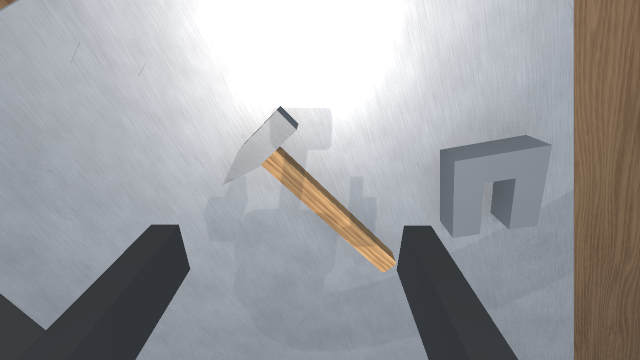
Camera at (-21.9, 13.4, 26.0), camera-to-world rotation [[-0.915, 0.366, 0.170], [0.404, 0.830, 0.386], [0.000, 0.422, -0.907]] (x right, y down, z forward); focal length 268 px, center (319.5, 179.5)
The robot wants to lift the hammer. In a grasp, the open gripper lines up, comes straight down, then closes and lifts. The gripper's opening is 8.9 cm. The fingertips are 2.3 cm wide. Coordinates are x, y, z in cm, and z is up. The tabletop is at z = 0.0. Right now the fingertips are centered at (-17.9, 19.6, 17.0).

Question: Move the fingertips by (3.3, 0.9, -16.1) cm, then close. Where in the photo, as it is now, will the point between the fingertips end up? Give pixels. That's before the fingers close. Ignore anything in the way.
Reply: (282, 158)

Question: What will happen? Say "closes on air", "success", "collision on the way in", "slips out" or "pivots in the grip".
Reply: collision on the way in

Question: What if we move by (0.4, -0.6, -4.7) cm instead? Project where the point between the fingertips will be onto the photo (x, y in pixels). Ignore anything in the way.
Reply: (289, 186)

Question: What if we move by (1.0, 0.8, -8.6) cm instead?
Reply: (295, 181)

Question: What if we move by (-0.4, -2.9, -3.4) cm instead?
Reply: (279, 154)

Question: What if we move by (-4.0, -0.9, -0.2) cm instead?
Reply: (376, 191)

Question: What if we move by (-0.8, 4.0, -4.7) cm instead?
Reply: (339, 240)

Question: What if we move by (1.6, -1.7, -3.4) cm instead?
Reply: (256, 189)
